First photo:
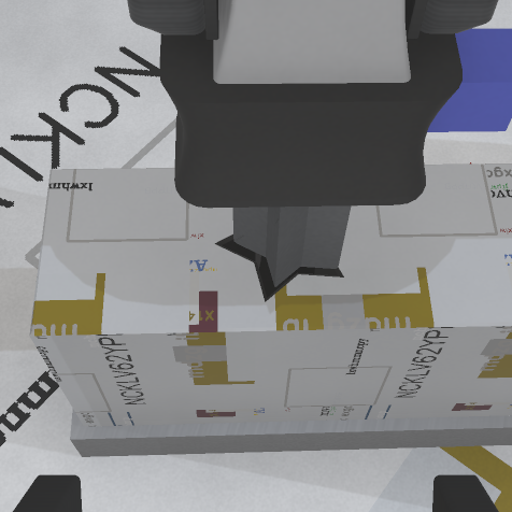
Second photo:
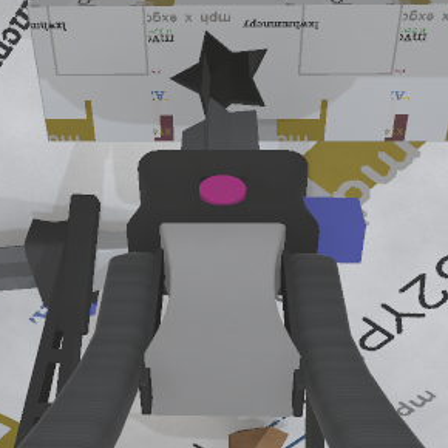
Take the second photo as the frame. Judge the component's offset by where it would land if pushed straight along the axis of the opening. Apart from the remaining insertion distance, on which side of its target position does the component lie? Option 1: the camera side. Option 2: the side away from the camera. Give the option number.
2
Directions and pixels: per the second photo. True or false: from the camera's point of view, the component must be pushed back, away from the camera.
False
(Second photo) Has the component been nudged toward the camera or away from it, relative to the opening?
Away from it
